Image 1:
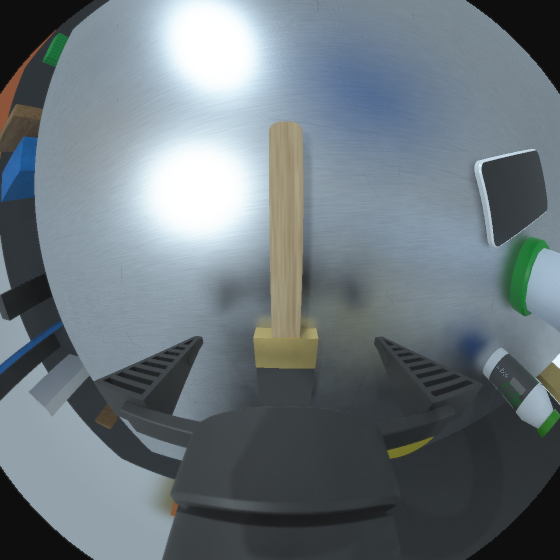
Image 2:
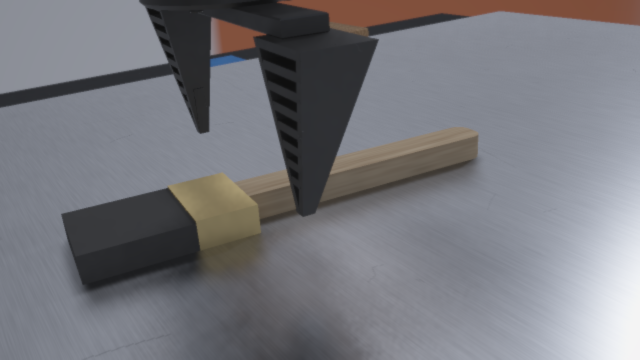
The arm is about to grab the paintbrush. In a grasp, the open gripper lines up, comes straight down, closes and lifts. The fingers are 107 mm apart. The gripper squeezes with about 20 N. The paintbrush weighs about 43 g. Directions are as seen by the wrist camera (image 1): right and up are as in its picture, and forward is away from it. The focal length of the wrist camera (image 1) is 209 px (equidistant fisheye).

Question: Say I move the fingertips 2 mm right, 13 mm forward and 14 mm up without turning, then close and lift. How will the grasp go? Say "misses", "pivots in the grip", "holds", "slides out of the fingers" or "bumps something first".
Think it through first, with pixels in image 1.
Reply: Open fingertips: [211, 315] and [370, 315]
Their height above the table: 6 mm
Way in: clear.
The fingers overlap it by 6 mm from their tips.
Width at the pads: 17 mm
Once gripped, the pads press on it head-on.
Weight: about 43 g
Center of mass: [286, 321], 3 mm horizontally from the middle of where it's gripped
The pads can hold that.
Answer: holds

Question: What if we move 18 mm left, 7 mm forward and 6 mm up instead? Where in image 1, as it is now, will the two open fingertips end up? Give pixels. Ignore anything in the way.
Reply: [181, 326] and [344, 330]

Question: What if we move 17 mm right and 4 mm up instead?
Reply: [228, 335] and [397, 332]

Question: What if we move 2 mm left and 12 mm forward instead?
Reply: [206, 334] and [363, 335]

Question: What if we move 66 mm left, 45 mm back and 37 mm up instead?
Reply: [75, 281] and [258, 282]

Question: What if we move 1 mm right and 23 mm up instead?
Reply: [203, 304] and [378, 304]

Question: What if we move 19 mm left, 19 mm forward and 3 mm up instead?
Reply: [187, 327] and [337, 331]
